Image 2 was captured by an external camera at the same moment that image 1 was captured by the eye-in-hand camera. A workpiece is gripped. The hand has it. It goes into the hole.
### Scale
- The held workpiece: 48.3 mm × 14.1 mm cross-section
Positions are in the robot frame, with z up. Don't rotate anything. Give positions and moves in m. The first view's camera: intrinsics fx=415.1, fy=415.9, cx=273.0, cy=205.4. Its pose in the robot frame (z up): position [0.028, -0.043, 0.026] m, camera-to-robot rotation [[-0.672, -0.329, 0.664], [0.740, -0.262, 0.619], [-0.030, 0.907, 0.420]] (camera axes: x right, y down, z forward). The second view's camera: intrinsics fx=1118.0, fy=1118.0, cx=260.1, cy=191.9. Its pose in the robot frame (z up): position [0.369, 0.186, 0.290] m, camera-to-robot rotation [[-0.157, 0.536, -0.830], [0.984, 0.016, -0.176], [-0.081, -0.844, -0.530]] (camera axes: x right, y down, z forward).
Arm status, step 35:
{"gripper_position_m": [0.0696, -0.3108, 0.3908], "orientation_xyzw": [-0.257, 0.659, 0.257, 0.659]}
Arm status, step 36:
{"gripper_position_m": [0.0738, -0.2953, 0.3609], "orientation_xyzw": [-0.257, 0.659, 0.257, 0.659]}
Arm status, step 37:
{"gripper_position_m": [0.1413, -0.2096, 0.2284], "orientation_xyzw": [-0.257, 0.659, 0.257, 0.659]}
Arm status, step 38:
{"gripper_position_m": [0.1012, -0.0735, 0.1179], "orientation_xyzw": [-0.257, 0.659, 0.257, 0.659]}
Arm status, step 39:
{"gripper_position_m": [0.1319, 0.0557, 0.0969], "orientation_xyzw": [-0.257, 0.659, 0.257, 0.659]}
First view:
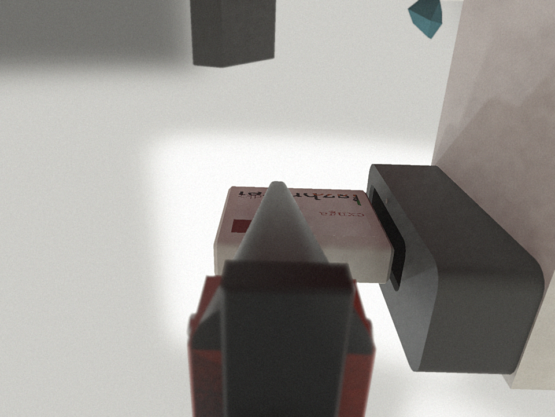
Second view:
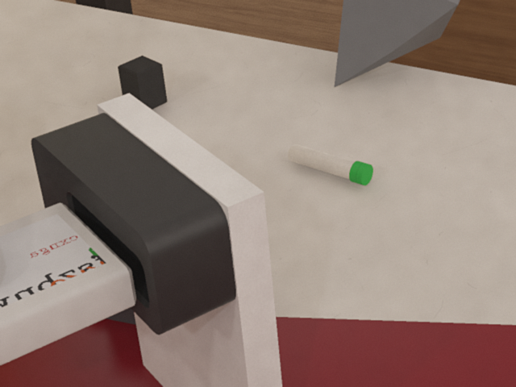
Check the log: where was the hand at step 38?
[0.1012, -0.0735, 0.1179]
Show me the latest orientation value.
[-0.257, 0.659, 0.257, 0.659]
